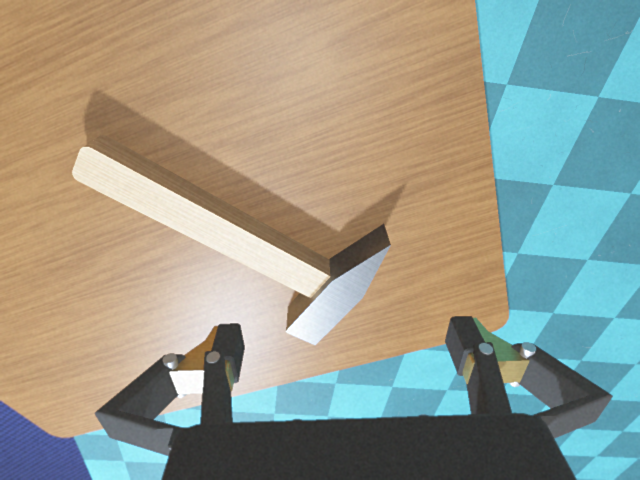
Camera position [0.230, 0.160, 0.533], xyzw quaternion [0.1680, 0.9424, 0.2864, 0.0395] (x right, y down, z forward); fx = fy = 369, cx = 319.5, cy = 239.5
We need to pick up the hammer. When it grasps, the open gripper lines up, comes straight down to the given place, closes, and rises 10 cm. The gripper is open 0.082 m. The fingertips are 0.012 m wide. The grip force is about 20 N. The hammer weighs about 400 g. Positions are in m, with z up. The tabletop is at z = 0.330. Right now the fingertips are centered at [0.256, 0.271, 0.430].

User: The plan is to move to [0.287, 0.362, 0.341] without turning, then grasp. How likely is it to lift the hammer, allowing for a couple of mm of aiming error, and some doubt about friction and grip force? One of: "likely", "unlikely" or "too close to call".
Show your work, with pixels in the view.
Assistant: Open fingertips: [278, 332] and [388, 328]
Their height above the table: 0.011 m
Way in: clear.
The fingers overlap it by 0.014 m from their tips.
They meet a corner or a slope.
That's too steep for friction to hold.
Answer: unlikely

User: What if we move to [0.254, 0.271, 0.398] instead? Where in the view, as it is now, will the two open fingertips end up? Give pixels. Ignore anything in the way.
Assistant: [257, 282] and [430, 276]

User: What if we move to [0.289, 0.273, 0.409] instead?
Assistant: [188, 319] and [364, 314]

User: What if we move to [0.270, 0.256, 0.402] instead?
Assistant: [210, 272] and [392, 267]

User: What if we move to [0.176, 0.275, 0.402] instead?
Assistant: [424, 245] and [612, 239]
